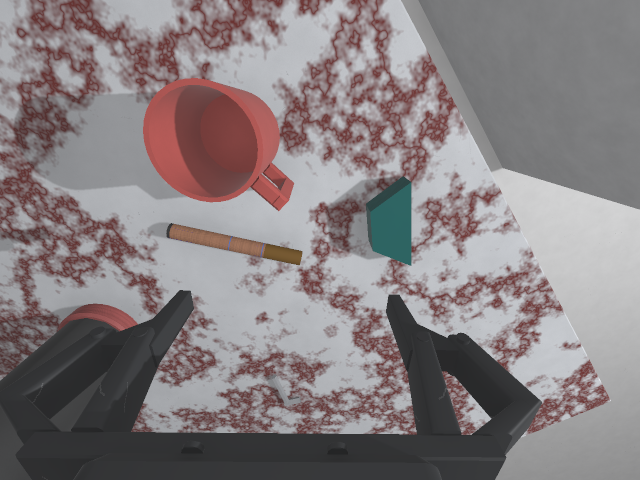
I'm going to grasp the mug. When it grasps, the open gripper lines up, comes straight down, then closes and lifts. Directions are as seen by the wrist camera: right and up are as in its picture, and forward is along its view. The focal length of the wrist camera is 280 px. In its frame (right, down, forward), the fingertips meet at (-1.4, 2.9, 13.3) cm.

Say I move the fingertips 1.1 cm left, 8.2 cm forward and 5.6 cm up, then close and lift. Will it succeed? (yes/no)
no
